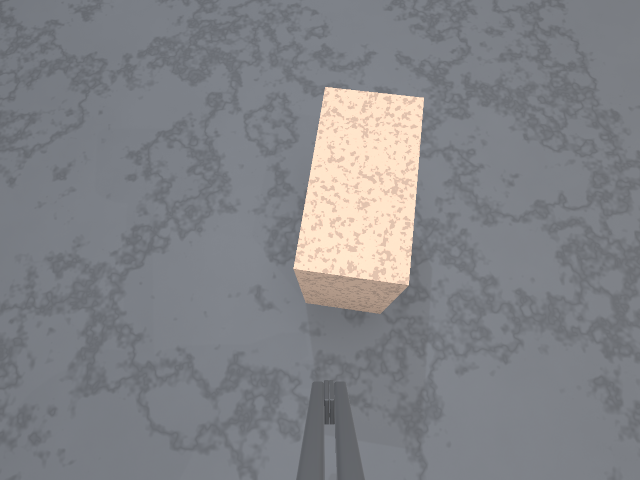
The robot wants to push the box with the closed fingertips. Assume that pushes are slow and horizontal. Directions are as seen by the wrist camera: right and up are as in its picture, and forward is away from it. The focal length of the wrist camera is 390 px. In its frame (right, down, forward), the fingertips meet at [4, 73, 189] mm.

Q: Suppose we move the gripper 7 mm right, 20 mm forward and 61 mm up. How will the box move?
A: It slides along with almost no turn.

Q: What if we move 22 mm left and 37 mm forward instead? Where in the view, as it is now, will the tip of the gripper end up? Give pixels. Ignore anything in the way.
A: [289, 367]

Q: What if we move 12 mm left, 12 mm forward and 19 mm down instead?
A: [305, 419]

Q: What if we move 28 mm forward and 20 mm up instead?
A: [327, 336]

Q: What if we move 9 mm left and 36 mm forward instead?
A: [311, 367]

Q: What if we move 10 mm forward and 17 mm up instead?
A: [328, 350]

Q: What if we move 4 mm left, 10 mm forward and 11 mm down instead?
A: [321, 405]

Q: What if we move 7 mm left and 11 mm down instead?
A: [314, 414]
